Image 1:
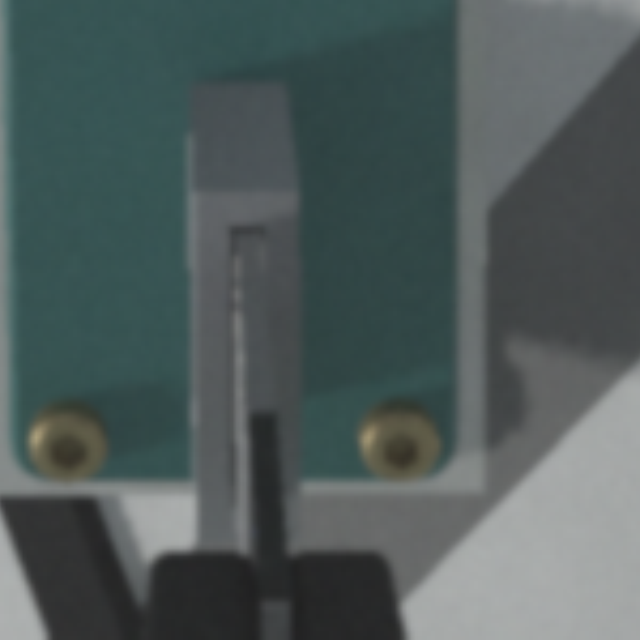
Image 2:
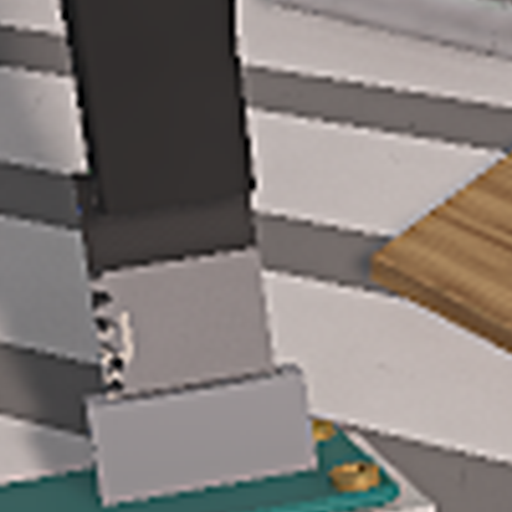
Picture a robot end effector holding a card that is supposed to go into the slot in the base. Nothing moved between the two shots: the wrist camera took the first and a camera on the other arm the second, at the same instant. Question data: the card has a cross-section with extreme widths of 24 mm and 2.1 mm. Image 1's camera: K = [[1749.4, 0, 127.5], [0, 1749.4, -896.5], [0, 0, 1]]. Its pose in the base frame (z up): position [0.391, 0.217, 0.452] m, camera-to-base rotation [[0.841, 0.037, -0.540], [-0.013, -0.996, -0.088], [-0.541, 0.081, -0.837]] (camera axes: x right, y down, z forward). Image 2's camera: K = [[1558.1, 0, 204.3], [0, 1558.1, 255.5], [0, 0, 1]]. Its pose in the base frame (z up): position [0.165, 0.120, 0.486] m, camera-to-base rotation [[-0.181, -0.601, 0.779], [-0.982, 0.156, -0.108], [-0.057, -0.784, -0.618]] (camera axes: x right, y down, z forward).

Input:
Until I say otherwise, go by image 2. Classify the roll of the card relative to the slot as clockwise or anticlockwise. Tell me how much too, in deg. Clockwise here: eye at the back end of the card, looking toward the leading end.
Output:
0°
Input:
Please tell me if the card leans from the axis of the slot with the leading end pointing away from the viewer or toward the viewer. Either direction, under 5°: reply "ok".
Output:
ok
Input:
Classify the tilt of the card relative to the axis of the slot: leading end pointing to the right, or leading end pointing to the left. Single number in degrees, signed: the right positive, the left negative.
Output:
0
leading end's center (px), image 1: (247, 368)
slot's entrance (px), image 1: (247, 368)
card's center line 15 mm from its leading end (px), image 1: (259, 533)
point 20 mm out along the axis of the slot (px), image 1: (263, 598)
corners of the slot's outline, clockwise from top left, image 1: (229, 226), (263, 226), (265, 508), (231, 508)
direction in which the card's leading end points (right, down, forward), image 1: [0.01, -0.08, 1.00]
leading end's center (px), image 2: (191, 383)
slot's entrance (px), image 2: (193, 384)
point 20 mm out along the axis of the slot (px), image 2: (172, 245)
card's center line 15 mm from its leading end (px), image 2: (175, 279)
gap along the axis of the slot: 0.2 mm
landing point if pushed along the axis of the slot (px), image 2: (192, 385)
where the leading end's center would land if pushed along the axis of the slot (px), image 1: (247, 366)
